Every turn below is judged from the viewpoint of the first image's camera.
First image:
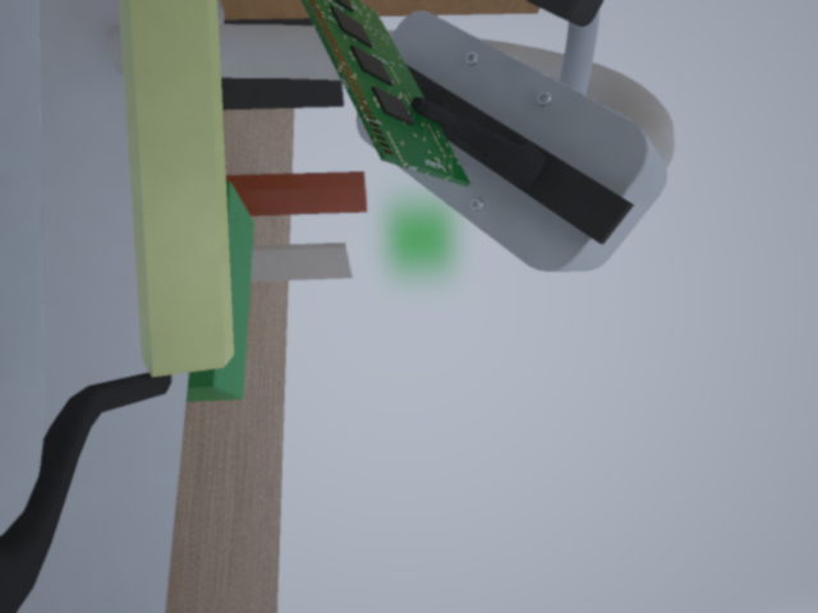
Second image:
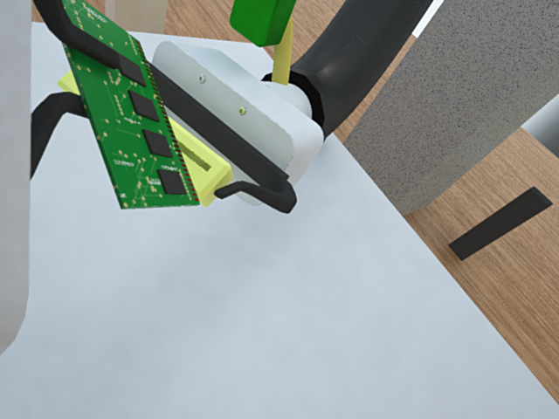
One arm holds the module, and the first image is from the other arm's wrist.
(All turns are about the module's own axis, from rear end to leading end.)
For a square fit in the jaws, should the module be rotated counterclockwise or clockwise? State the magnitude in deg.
23 degrees counterclockwise
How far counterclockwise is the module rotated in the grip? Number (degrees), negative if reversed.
-23
